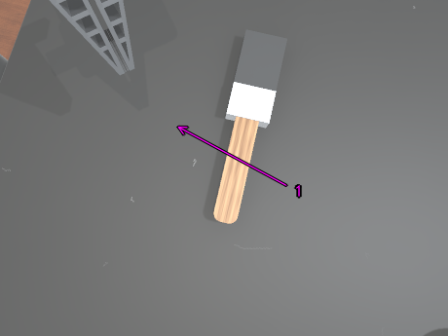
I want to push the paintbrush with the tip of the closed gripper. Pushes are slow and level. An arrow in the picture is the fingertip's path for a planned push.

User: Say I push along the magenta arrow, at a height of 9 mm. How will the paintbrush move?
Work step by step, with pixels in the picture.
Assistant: The push goes from [286, 185] to [178, 127].
In the picture, it goes mostly left.
The center of mass is at [247, 116].
The push's line passes below the center of mass.
Pushing left, below the center of mass, turns it clockwise.
Answer: It slides, and turns clockwise by about 50° (seen from above).
